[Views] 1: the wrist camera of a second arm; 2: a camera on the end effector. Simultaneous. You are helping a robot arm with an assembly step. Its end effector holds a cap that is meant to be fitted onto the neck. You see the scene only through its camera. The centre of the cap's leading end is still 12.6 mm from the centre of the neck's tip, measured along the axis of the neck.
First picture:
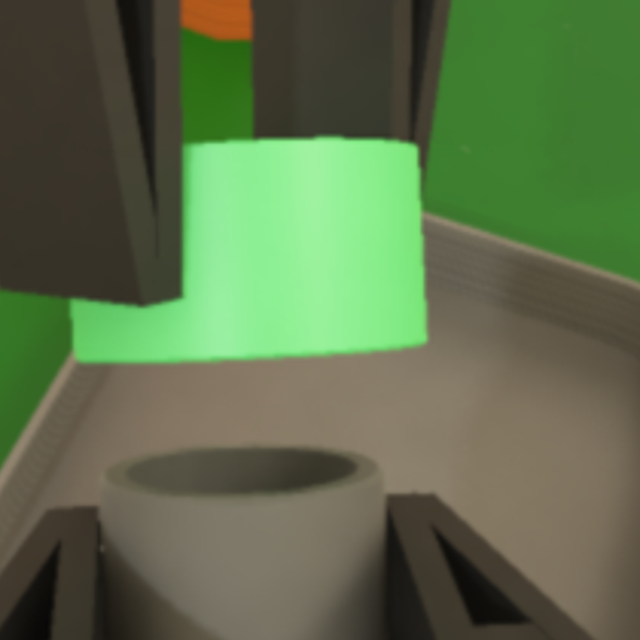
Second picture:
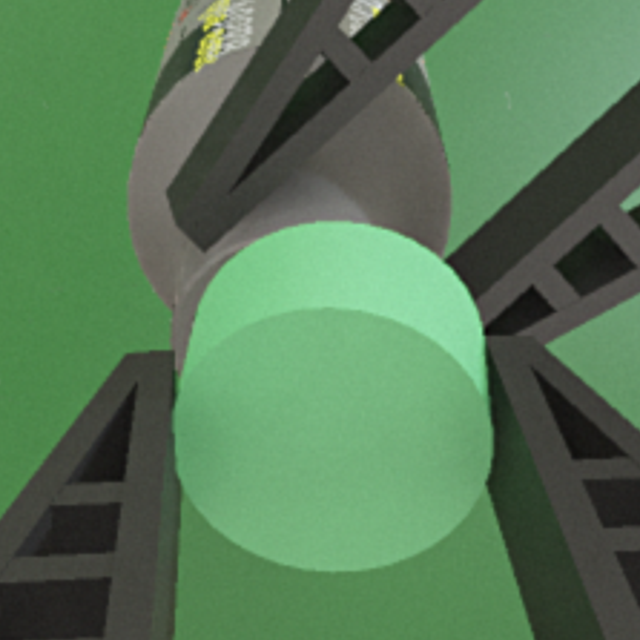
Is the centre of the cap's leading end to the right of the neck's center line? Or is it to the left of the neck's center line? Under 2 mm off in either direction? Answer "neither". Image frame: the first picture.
neither
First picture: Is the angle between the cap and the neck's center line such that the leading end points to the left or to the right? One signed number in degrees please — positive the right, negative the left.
1
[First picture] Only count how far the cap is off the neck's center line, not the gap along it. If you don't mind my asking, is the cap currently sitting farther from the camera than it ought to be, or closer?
closer
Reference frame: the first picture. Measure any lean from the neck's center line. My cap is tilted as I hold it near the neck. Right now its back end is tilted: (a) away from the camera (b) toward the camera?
a
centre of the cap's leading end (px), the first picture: (250, 351)
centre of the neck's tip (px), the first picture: (241, 468)
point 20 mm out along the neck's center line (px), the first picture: (235, 265)
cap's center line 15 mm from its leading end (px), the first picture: (242, 189)
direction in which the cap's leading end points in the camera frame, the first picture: [0.05, 1.00, 0.03]
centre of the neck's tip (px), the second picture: (286, 342)
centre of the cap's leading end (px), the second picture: (337, 349)
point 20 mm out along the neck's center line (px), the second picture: (283, 432)
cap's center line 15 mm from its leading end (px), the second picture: (331, 429)
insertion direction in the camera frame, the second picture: [-0.01, -0.38, 0.93]
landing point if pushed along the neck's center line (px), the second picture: (335, 297)
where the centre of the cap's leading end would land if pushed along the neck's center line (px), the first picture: (253, 485)
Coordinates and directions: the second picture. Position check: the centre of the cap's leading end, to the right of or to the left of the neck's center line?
right
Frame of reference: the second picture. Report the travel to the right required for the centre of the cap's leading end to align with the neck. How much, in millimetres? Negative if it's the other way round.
-6
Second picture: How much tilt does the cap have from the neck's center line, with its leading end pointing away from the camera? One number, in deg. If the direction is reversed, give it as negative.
-4
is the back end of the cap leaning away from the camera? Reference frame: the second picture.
yes
